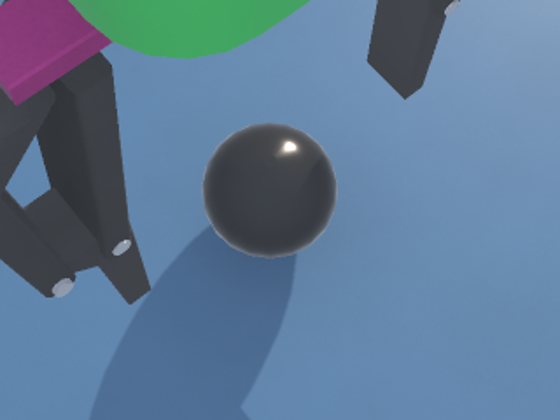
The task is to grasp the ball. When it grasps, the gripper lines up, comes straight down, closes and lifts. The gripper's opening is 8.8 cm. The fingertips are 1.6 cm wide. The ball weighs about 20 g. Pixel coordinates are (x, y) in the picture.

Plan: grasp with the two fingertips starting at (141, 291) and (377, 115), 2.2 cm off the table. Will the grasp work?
Yes.
